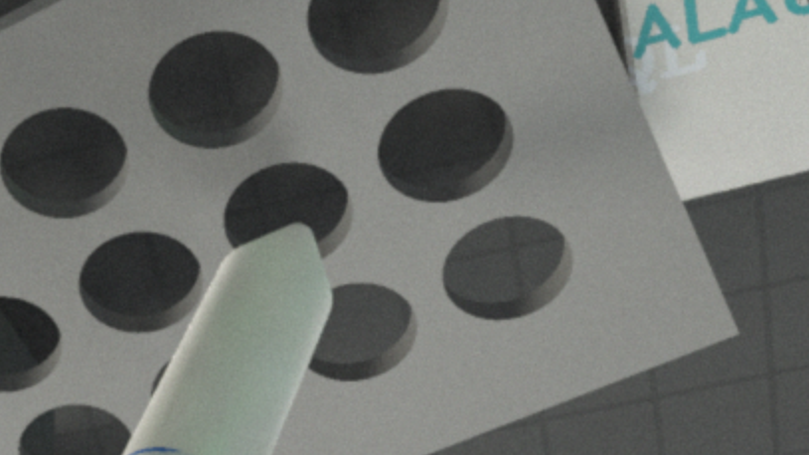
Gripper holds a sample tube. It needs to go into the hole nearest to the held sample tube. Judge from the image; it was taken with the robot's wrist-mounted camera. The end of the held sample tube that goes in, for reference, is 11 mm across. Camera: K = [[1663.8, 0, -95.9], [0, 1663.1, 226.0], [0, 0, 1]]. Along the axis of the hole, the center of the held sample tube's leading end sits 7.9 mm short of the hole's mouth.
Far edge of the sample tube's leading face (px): (301, 246)
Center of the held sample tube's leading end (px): (299, 235)

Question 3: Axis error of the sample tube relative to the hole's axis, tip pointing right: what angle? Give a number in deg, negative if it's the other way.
21.2
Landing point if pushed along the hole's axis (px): (288, 193)
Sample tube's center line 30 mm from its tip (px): (213, 421)
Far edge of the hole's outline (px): (301, 267)

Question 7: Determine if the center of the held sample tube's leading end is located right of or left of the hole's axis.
Right

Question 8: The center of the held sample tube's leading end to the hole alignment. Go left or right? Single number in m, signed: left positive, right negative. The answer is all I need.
0.0007
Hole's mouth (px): (288, 217)
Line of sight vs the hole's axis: 33.5°
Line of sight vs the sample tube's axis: 35.7°
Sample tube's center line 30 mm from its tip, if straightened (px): (349, 430)

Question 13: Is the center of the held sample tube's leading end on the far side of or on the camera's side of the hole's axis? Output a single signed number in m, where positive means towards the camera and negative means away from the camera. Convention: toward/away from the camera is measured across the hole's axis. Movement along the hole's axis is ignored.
0.0028

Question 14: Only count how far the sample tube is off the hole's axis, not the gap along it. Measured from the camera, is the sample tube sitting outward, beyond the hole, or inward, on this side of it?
Inward
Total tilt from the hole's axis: 21.7°
